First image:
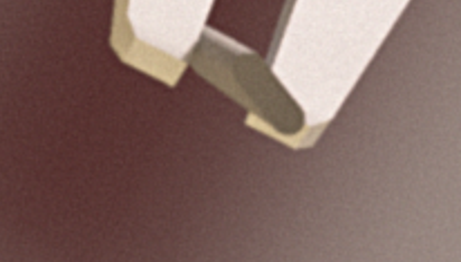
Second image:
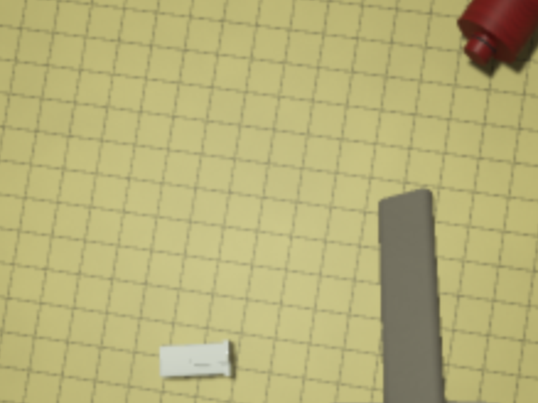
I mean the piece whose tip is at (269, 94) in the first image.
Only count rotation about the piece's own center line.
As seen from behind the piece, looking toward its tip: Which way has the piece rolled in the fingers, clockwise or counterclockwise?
counterclockwise
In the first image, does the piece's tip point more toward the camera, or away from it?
toward
